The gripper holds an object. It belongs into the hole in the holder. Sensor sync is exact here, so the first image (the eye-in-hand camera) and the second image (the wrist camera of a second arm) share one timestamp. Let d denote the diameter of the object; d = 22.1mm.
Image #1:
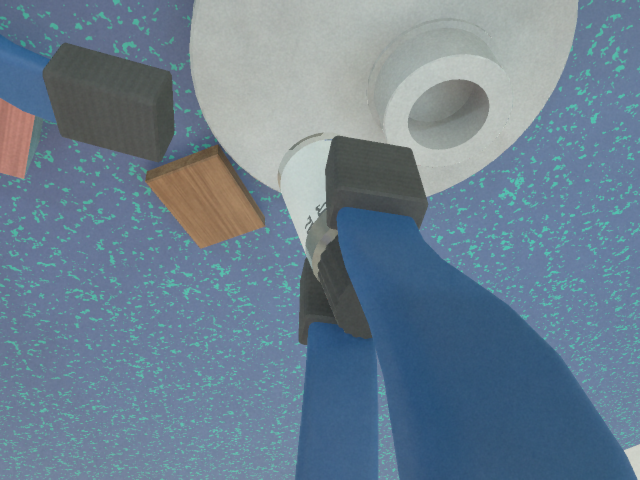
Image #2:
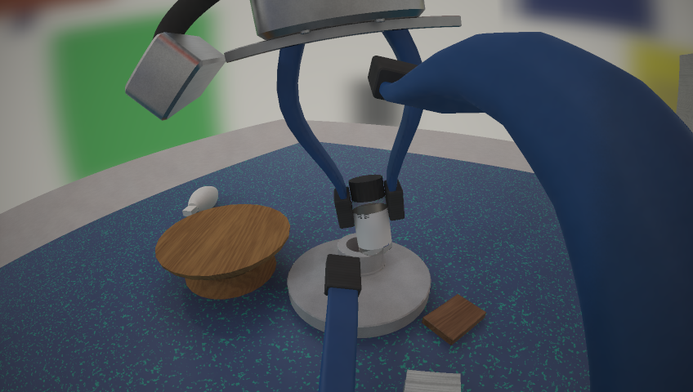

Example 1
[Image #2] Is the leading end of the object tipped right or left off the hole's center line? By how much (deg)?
Right, 9°

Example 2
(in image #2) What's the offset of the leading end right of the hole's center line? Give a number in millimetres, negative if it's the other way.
11.0

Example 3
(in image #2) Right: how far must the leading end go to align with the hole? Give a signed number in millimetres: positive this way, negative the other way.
-11.0

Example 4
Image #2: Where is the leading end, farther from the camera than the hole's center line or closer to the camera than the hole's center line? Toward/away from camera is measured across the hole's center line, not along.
Closer

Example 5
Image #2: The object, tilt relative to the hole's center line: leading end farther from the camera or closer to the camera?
Closer

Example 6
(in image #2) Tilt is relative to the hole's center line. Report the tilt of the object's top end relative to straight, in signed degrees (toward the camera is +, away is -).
-8°
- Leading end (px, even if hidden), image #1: (318, 167)
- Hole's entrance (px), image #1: (448, 116)
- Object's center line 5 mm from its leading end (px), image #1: (323, 178)
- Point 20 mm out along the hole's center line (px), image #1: (469, 160)
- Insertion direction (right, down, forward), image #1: [-0.11, -0.72, 0.68]
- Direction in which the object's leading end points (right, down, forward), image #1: [-0.28, -0.62, 0.73]
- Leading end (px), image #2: (375, 249)
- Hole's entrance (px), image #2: (360, 244)
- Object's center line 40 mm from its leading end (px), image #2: (367, 191)
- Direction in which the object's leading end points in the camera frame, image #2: [0.16, 0.96, 0.24]
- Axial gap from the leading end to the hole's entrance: 19.1 mm
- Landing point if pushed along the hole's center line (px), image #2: (375, 272)
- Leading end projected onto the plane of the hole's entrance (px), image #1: (311, 124)

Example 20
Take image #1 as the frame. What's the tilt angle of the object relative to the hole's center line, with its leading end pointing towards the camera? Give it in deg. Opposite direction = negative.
-2
